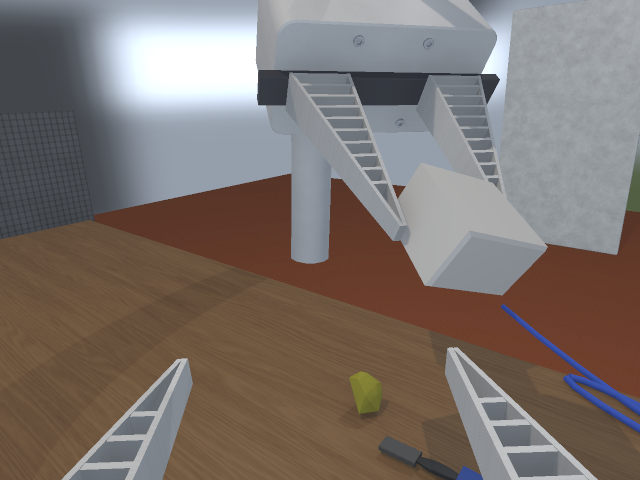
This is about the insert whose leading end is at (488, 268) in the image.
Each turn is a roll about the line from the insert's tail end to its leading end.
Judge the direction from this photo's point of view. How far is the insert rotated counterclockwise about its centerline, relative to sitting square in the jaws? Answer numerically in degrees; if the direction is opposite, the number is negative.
-17.5
